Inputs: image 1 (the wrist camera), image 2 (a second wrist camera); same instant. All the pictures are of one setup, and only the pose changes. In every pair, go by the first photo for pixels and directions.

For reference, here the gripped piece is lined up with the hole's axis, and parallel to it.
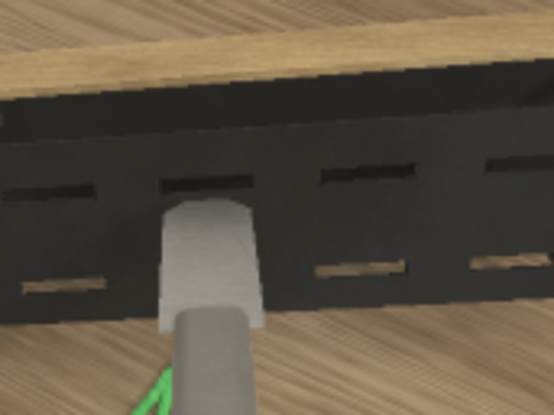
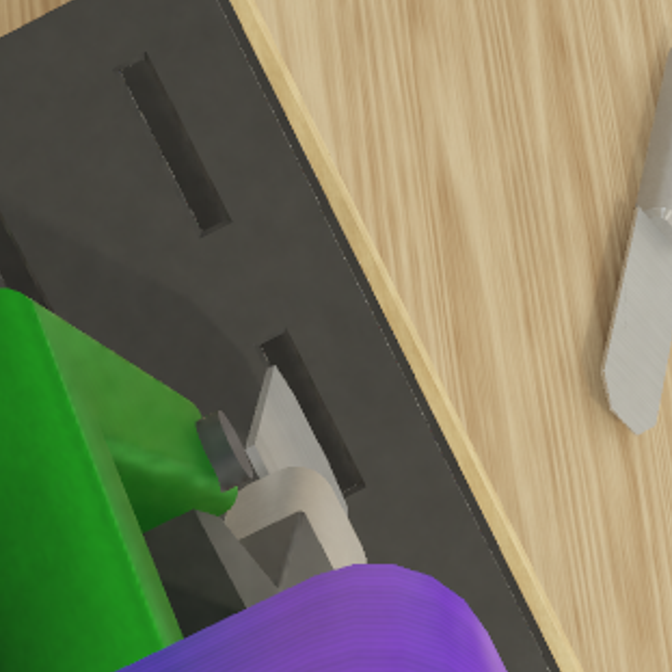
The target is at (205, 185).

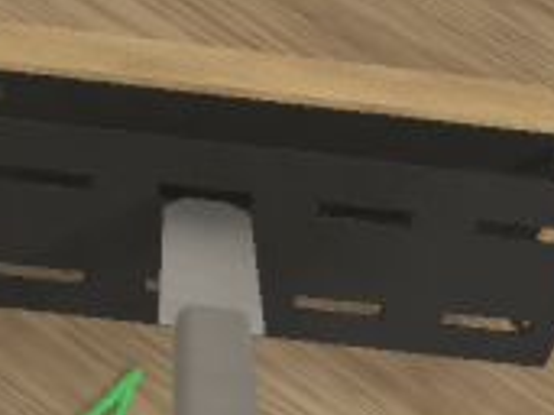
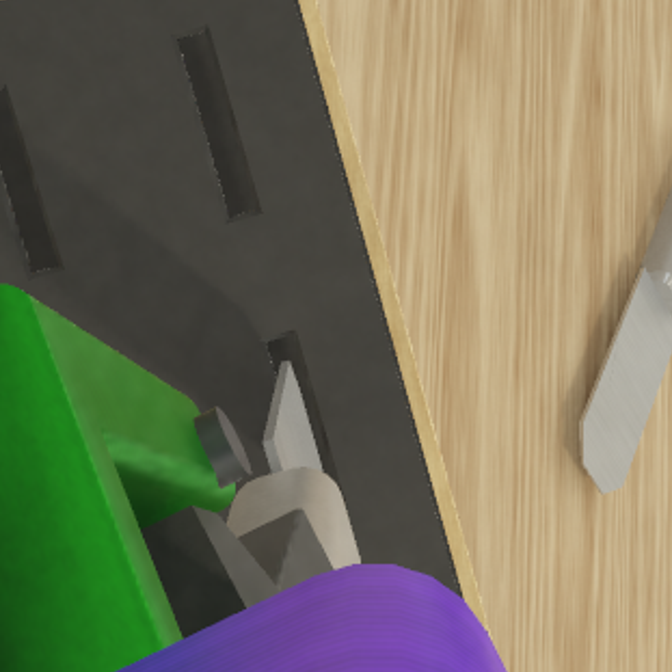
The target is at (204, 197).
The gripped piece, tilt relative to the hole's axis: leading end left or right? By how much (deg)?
0°
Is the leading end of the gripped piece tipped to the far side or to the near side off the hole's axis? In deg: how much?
0°
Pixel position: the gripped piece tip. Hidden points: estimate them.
(206, 201)

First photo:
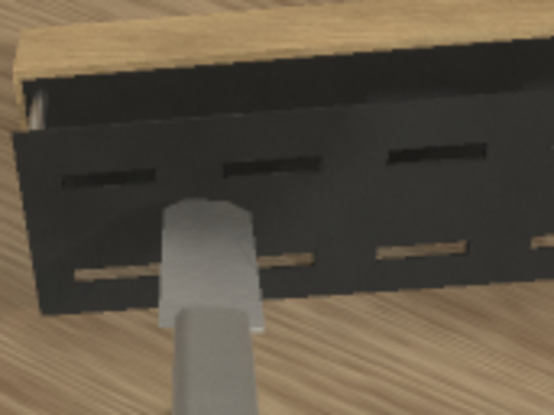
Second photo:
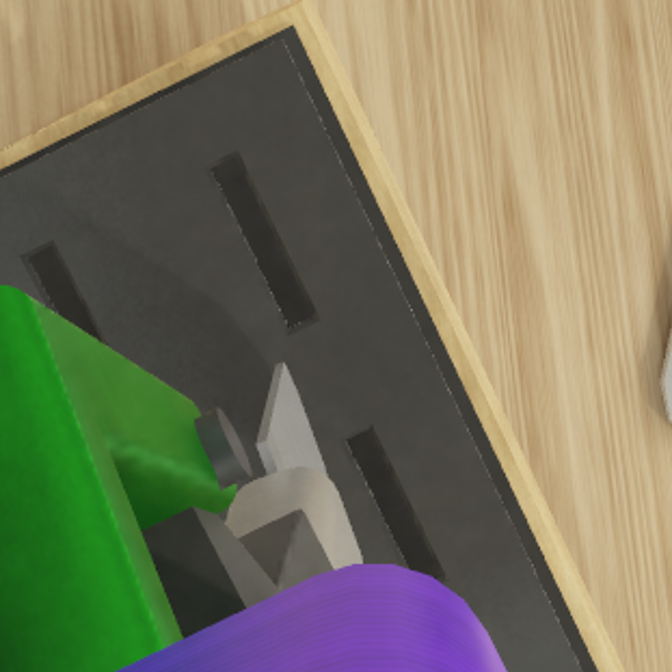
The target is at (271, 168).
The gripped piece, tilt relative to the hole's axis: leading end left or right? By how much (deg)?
Right, 3°
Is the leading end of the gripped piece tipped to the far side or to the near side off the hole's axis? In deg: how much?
Far side, 3°
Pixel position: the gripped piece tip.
(206, 201)

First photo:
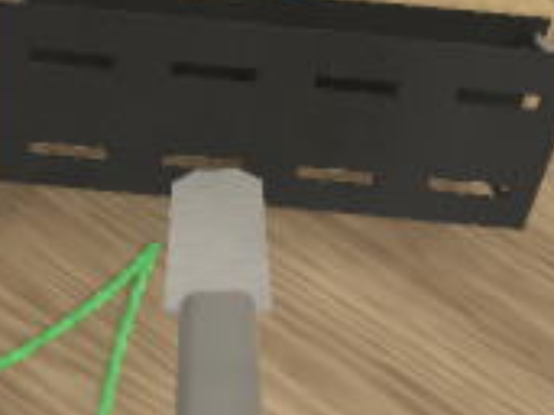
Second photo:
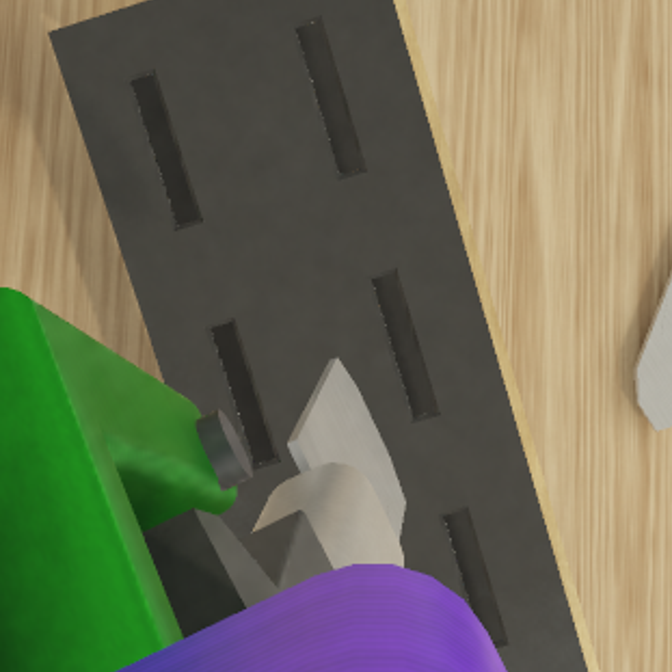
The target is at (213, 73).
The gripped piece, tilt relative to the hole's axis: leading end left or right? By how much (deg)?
Right, 1°
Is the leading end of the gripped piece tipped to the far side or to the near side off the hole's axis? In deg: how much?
Near side, 3°
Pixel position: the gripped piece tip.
(216, 170)

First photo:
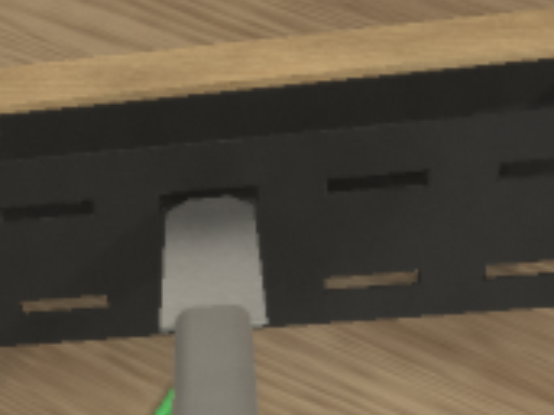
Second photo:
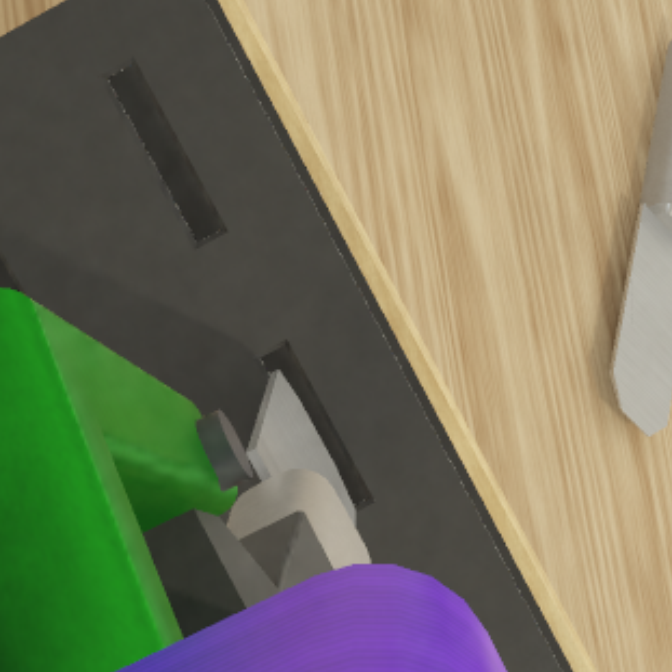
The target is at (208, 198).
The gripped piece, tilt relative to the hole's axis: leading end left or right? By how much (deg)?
0°
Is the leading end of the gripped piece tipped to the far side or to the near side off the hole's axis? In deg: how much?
0°
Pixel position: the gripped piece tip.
(209, 199)
